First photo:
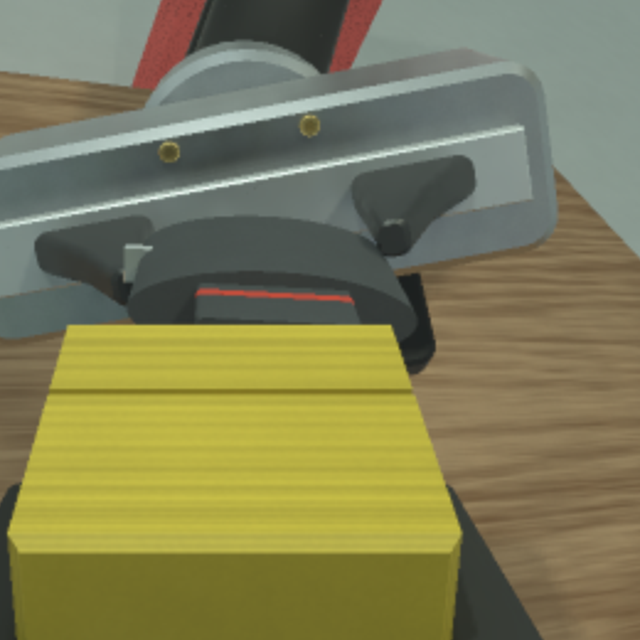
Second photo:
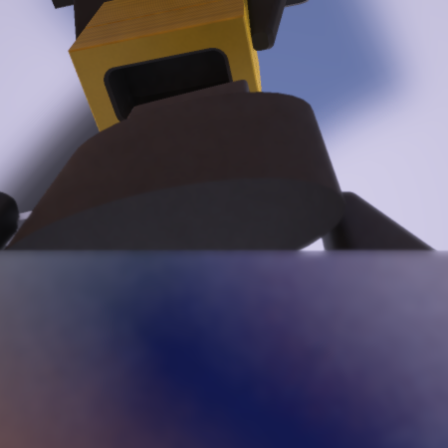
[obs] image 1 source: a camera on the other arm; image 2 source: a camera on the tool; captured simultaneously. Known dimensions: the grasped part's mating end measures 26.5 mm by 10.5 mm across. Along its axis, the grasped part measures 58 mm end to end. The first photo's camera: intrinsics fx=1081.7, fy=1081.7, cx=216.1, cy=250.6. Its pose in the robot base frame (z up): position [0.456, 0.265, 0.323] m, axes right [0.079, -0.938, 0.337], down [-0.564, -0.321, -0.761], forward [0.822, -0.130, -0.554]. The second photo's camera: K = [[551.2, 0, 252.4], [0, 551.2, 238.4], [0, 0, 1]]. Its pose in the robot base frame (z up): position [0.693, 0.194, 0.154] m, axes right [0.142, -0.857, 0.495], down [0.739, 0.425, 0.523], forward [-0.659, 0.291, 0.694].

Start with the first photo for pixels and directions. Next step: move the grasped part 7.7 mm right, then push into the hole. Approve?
Not yet. That move goes the wrong way. Tilt the grasped part's tail end 6° closer to the camera, pivoting on its tip. Turn it 3° clockwise, as seen from its tail end. Move the grasped part 7.7 mm left. Then guide it straight in.
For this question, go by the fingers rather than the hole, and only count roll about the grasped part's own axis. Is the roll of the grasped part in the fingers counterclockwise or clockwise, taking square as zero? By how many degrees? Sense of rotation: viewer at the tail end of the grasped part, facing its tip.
14° counterclockwise
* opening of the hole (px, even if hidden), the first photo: (229, 412)
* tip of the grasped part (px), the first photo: (276, 351)
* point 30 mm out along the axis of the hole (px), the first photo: (227, 320)
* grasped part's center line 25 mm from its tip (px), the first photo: (270, 301)
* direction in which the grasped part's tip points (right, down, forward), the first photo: [-0.01, 0.27, -0.96]
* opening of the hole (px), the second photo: (170, 88)
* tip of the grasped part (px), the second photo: (195, 113)
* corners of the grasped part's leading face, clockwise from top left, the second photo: (135, 106), (243, 78), (254, 121), (150, 146)
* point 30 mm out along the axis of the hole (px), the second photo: (157, 142)
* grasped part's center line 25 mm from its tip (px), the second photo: (185, 155)
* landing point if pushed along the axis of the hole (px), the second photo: (199, 82)
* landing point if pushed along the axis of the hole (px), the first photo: (283, 412)
